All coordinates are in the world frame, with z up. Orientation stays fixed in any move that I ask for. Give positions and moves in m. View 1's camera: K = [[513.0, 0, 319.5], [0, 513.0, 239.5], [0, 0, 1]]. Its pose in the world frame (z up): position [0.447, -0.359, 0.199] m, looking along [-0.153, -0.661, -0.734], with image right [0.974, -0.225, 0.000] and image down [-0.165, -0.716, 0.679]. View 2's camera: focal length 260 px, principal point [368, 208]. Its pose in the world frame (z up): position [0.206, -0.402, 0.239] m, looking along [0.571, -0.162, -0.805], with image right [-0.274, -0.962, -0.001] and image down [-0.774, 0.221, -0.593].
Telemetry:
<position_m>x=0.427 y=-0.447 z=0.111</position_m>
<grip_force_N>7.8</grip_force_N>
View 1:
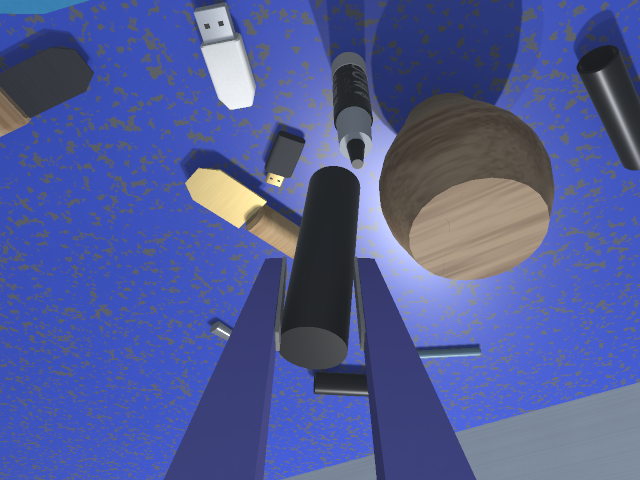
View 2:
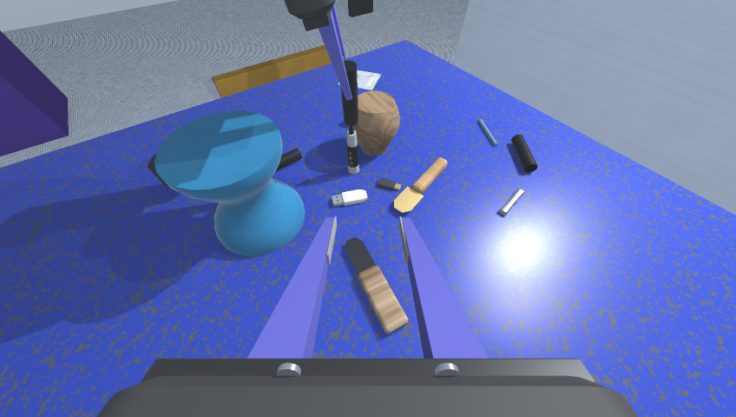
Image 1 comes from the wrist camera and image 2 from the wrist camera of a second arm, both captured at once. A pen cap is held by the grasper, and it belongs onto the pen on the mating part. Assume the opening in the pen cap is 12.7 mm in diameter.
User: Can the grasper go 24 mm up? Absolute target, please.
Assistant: x=0.427 y=-0.447 z=0.135
